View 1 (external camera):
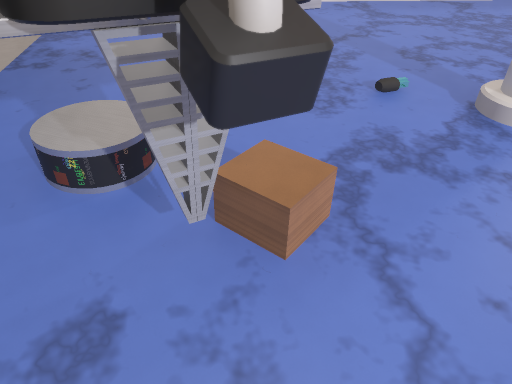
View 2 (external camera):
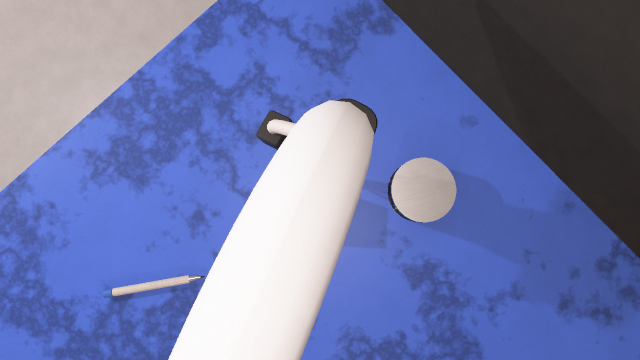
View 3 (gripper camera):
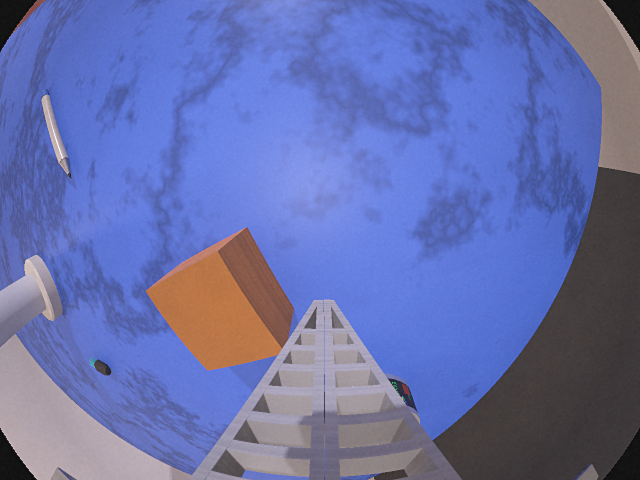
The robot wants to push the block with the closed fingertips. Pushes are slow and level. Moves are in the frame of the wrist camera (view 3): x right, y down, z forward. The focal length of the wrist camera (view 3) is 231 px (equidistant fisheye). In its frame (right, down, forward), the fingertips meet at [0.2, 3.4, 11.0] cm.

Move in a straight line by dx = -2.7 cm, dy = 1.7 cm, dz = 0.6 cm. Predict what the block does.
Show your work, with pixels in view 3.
The push goes from [323, 308] to [273, 335].
In view 3, it goes mostly left.
The center of mass is at [223, 302].
The push's line passes below the center of mass.
Pushing left, below the center of mass, turns it clockwise.
Answer: It slides, and turns clockwise by about 25° (seen from above).
